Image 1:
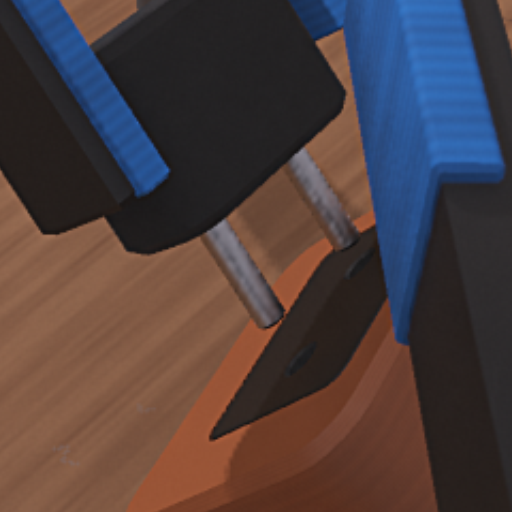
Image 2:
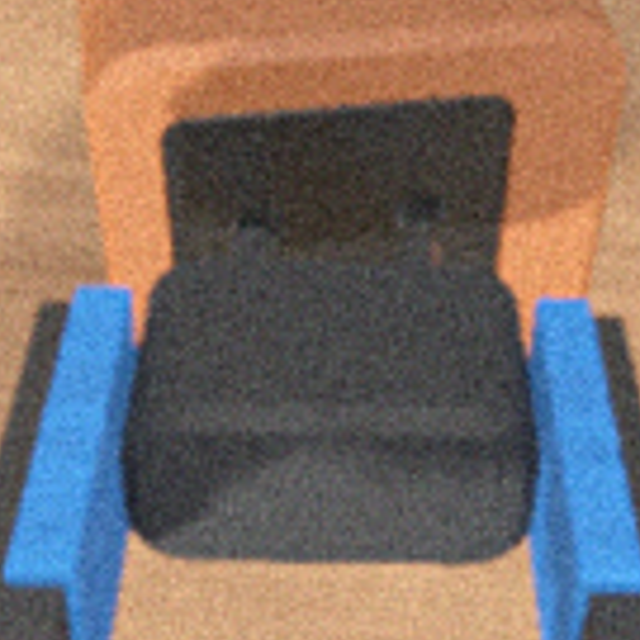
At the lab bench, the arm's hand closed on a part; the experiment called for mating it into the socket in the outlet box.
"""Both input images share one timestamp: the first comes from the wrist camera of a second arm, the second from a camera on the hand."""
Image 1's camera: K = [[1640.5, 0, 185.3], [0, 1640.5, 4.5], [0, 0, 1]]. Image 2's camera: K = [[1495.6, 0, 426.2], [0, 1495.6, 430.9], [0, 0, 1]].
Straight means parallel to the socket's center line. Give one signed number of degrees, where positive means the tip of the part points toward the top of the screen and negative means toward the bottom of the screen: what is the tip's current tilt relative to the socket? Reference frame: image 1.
-13
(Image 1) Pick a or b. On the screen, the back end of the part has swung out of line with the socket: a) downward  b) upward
b
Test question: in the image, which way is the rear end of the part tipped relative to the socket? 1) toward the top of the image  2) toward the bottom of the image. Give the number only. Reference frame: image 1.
1
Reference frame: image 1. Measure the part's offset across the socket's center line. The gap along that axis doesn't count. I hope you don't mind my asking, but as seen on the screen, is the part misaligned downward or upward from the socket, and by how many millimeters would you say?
Upward, 1.0 mm
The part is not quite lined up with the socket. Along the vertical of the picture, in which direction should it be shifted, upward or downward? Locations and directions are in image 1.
Downward
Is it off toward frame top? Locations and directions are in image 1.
Yes
